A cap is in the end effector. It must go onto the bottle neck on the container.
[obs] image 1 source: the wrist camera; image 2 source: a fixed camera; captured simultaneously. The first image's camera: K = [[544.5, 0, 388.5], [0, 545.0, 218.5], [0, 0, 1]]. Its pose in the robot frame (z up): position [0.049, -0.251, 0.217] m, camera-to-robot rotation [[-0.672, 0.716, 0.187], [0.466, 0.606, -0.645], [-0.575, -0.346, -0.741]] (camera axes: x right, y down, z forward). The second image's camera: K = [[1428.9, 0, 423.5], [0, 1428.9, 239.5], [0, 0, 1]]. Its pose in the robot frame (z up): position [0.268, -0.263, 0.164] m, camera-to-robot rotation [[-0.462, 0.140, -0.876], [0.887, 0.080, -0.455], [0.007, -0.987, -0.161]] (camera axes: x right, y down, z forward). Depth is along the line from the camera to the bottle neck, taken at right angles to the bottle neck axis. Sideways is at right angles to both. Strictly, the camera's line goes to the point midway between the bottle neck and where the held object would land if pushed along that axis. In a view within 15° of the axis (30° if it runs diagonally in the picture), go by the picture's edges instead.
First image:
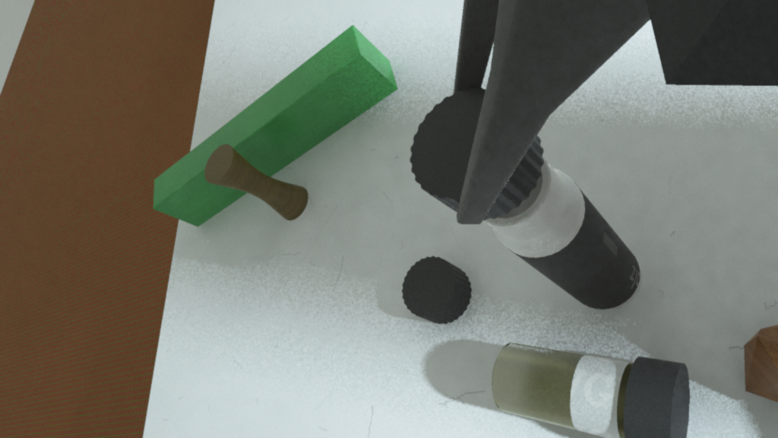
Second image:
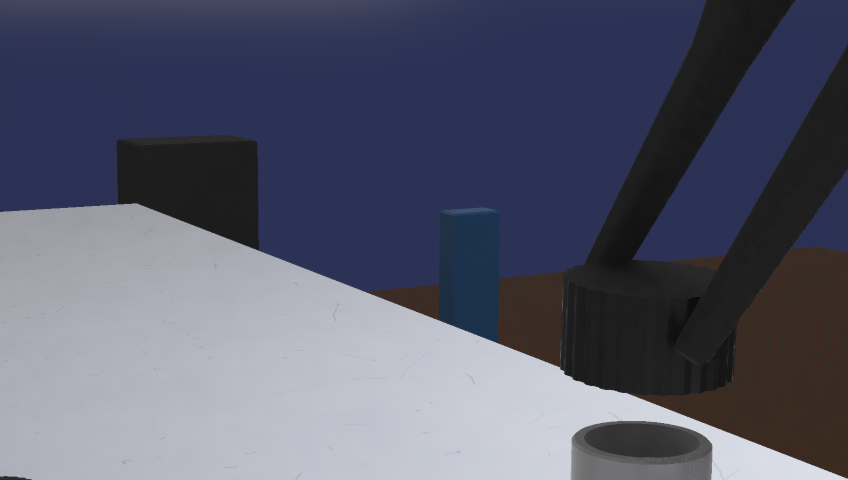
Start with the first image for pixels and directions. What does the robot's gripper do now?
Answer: It's lined up and straight, so slide it straight on.
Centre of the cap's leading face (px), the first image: [489, 167]
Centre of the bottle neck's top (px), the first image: [508, 185]
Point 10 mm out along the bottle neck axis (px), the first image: [492, 170]
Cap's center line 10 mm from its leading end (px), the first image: [471, 151]
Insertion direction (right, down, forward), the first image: [0.58, 0.35, 0.74]
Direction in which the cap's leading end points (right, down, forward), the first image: [0.58, 0.31, 0.75]
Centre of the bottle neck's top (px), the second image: [641, 439]
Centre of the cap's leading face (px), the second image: [645, 369]
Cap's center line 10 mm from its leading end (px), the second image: [648, 310]
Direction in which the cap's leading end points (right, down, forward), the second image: [-0.02, 0.98, 0.20]
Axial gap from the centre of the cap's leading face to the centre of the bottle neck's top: 12.0 mm
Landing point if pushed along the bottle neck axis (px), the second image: [643, 440]
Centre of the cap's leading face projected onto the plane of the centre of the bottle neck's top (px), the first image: [509, 185]
